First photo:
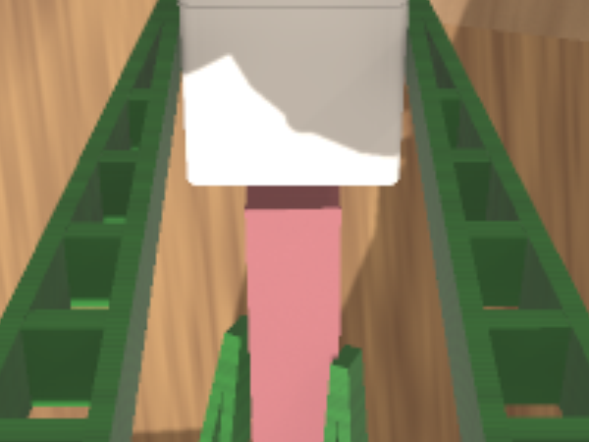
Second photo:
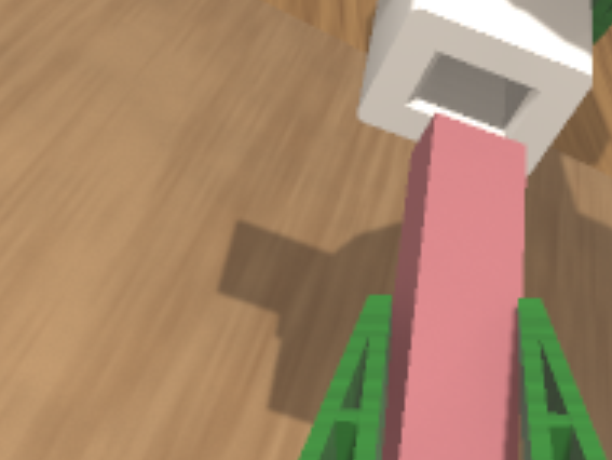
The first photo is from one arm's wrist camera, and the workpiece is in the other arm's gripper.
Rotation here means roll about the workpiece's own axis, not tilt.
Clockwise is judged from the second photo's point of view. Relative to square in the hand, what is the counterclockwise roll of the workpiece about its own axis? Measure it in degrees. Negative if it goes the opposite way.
-23
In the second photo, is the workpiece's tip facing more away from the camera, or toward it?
away
